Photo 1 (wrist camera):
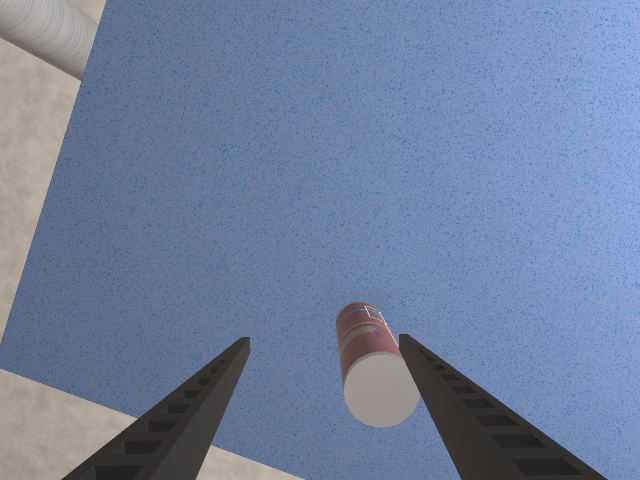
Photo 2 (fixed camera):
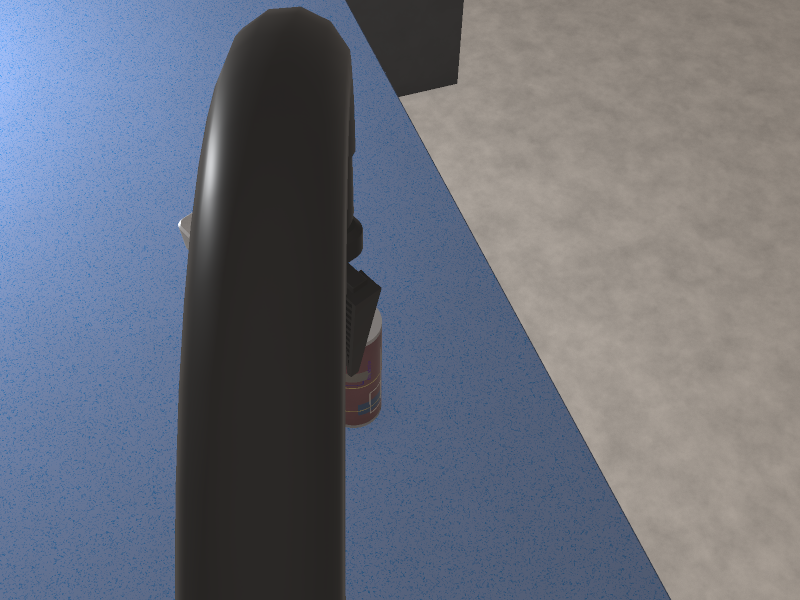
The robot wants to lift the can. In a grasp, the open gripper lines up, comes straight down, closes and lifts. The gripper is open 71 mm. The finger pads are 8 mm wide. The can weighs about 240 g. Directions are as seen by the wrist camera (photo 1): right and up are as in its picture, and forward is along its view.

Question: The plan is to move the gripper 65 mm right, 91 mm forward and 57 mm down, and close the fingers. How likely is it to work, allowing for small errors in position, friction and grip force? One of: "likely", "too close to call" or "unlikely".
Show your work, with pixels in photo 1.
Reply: Open fingertips: (361, 380) and (455, 379)
Their height above the table: 114 mm
Way in: a finger hits the can at (358, 390).
Answer: unlikely
